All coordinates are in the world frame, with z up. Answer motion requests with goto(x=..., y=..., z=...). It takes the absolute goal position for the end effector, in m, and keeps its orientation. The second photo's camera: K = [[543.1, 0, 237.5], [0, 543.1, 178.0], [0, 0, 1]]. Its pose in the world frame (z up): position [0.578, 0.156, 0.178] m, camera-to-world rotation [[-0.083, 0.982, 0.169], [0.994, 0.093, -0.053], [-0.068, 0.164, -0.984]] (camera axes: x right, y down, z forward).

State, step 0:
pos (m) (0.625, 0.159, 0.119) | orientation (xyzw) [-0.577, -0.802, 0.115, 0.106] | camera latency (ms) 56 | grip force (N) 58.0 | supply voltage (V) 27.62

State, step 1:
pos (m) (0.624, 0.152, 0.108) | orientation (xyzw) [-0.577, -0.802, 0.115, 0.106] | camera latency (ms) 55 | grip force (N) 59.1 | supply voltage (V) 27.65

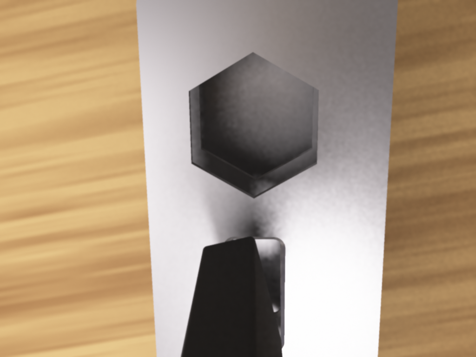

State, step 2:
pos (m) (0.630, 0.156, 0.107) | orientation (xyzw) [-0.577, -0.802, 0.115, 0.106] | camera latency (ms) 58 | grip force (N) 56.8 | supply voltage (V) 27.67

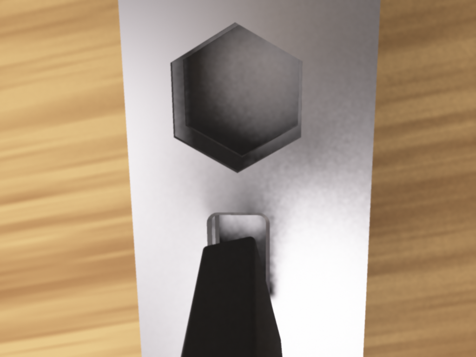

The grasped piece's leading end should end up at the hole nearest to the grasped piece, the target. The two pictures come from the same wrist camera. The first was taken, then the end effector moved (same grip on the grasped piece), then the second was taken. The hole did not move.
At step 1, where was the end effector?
(0.624, 0.152, 0.108)
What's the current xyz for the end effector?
(0.630, 0.156, 0.107)
